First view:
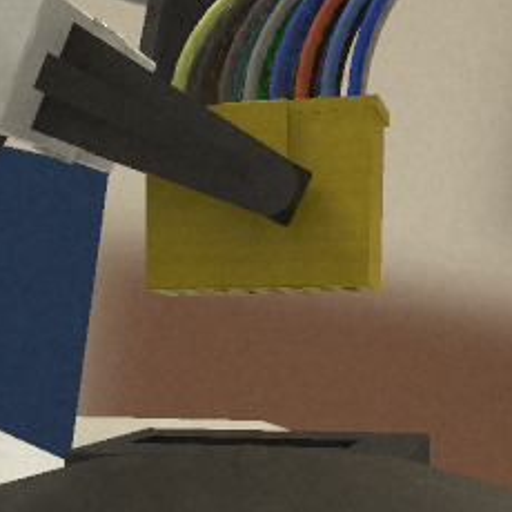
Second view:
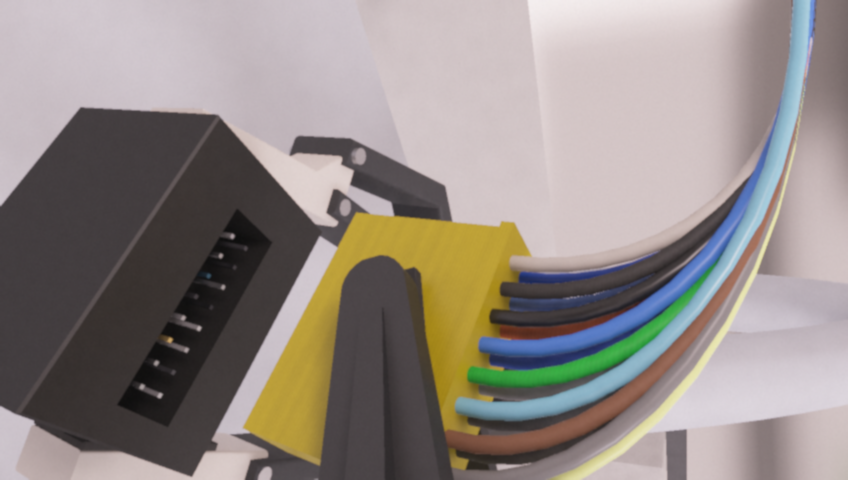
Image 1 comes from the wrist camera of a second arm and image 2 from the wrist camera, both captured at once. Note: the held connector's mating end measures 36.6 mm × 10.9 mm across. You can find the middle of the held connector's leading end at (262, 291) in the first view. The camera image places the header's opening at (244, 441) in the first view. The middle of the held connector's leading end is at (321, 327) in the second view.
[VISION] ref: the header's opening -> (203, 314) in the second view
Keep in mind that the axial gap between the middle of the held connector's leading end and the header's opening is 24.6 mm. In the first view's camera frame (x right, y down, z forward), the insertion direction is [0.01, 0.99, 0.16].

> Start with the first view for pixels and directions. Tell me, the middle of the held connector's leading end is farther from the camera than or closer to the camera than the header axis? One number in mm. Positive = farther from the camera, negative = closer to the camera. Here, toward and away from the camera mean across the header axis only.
-1

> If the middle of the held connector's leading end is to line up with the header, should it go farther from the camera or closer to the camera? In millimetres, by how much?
farther, 1 mm

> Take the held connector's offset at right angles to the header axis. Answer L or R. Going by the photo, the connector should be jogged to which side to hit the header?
L

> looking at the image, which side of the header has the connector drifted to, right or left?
right

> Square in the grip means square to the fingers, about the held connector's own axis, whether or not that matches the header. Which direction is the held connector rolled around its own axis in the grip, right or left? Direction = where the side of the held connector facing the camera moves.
left

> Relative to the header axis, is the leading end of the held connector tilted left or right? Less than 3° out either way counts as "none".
none

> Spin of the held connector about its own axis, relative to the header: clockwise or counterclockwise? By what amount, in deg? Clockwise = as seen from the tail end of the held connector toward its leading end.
clockwise, 1°

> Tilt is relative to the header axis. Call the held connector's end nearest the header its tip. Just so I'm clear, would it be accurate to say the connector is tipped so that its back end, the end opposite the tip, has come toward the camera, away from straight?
No
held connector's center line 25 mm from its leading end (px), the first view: (265, 132)
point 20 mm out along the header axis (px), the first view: (243, 320)
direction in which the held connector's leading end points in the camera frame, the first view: [-0.01, 1.00, 0.09]
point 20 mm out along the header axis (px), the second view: (289, 339)
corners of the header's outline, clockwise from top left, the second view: (237, 208), (272, 242), (167, 427), (116, 405)
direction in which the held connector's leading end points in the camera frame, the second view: [-0.83, -0.10, 0.55]
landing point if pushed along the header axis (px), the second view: (213, 297)
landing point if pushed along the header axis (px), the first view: (263, 442)

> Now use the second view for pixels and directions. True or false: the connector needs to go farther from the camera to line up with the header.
False
